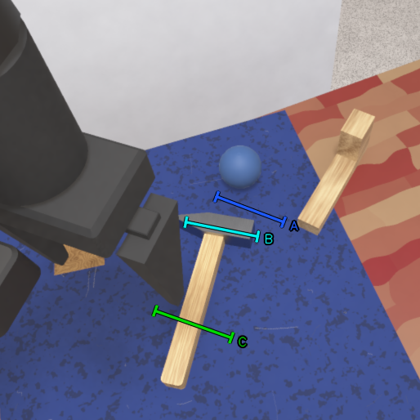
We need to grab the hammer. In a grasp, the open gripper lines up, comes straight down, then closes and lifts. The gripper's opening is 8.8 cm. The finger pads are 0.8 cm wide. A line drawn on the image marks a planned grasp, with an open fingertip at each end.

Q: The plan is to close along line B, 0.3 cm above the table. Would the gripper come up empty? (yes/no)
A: yes
